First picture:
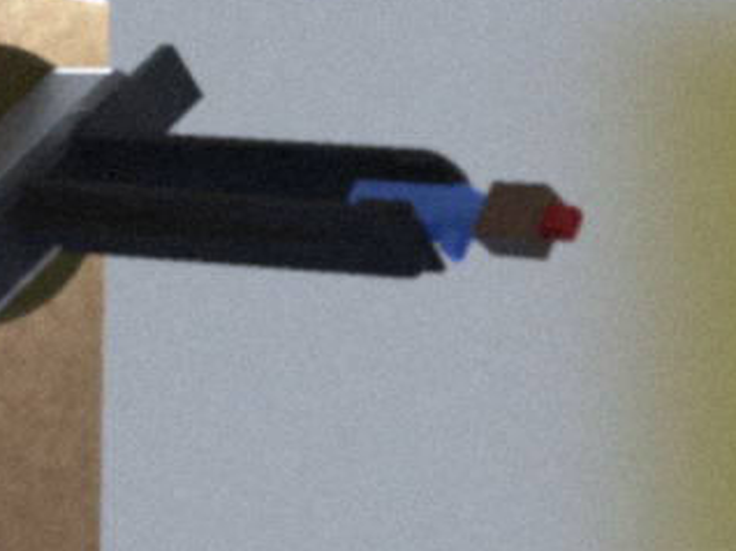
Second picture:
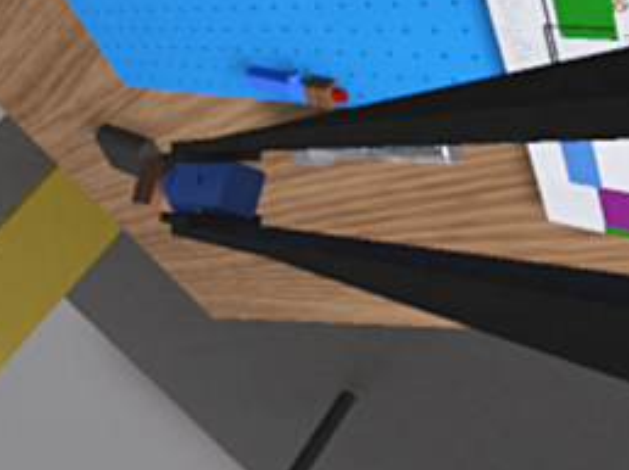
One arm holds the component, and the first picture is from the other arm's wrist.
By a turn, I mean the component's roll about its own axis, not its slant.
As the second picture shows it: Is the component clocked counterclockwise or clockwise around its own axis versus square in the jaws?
Clockwise
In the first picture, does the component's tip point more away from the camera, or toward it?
Toward
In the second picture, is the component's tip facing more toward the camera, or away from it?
Away
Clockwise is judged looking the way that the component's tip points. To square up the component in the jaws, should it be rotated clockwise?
No
